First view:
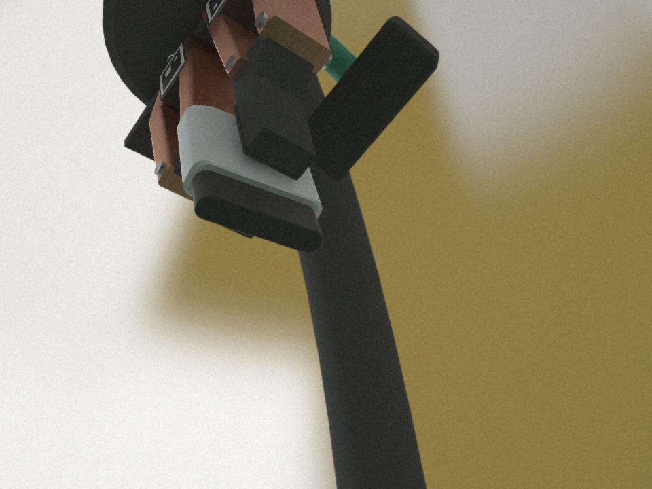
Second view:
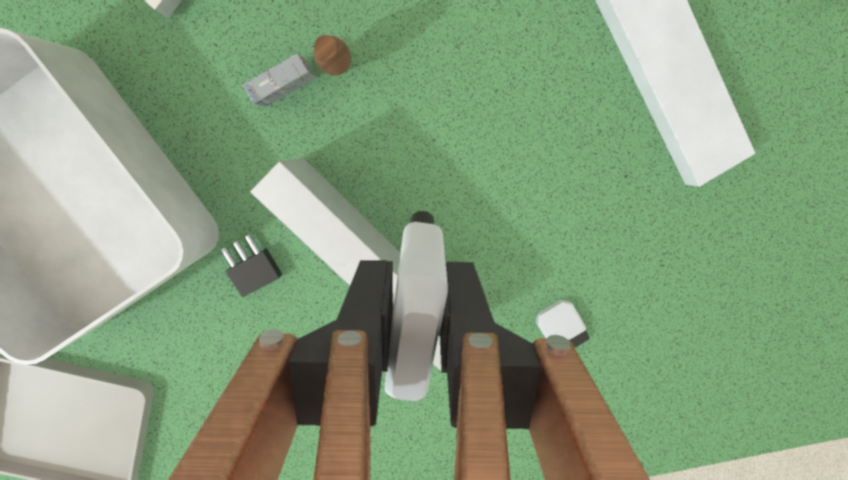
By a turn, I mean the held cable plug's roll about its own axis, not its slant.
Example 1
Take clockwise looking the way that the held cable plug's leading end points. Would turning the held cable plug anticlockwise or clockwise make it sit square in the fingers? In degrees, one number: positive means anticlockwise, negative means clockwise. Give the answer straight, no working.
7

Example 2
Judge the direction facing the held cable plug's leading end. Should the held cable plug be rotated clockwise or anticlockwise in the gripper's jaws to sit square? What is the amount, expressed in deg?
clockwise, 7 degrees

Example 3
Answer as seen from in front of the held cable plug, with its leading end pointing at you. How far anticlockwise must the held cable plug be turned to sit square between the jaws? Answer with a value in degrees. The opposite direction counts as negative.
-7

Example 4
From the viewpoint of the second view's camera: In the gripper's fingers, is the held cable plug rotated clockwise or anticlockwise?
clockwise
